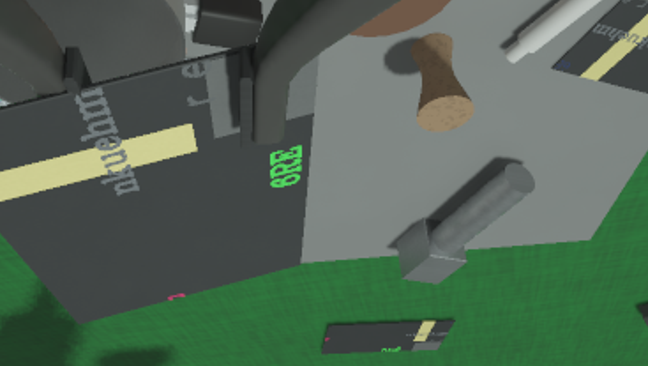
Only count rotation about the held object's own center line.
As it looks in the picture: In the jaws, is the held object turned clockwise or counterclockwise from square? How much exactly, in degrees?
Counterclockwise, 15°

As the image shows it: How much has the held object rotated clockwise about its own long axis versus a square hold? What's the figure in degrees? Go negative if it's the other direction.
-15

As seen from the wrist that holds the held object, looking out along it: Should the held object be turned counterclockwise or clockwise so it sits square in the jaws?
Clockwise

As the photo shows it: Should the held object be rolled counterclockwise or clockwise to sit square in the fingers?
Clockwise
